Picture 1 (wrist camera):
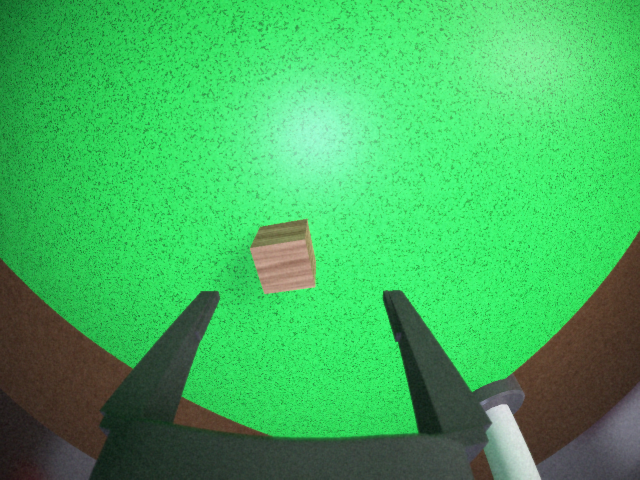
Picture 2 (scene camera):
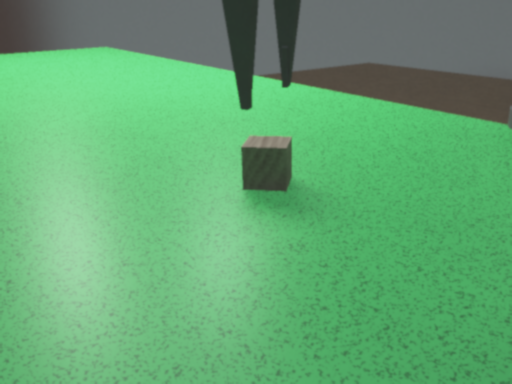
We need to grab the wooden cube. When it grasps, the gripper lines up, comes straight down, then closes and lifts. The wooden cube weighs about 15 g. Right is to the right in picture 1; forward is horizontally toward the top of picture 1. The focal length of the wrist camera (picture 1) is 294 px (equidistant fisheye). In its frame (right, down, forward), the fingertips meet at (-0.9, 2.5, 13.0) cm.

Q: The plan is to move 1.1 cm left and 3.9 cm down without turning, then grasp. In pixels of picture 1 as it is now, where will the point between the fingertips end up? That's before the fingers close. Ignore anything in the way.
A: (283, 254)

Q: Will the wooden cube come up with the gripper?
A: Yes

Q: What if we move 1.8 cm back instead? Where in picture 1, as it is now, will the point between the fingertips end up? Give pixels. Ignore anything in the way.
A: (301, 326)

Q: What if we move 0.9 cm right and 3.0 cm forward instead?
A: (318, 233)

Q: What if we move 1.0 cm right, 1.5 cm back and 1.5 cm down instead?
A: (321, 302)

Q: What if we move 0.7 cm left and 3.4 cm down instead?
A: (291, 258)
